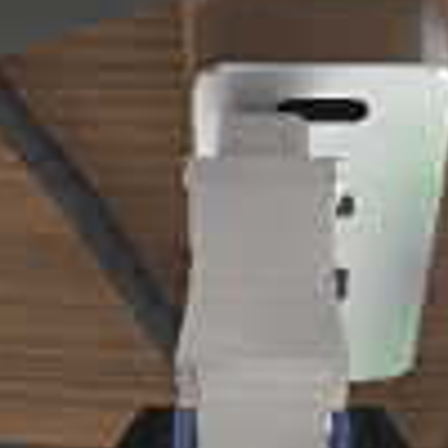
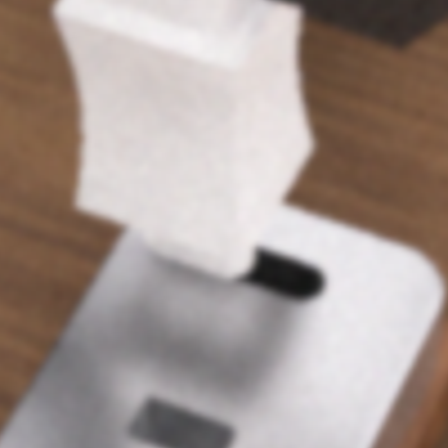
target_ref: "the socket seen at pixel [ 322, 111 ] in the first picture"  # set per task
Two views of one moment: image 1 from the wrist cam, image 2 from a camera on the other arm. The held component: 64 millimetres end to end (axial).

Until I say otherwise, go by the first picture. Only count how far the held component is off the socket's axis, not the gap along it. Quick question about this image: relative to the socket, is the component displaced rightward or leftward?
It's displaced leftward.

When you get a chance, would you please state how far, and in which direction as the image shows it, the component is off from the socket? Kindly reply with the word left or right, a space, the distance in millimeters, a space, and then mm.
left 7.5 mm

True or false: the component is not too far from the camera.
False

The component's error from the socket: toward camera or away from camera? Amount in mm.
Away from camera, 1.1 mm.

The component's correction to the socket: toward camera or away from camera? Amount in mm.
Toward camera, 1.1 mm.

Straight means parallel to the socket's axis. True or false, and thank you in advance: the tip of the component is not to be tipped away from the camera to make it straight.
True

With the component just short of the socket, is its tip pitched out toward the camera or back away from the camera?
Back away from the camera

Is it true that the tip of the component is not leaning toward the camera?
Yes
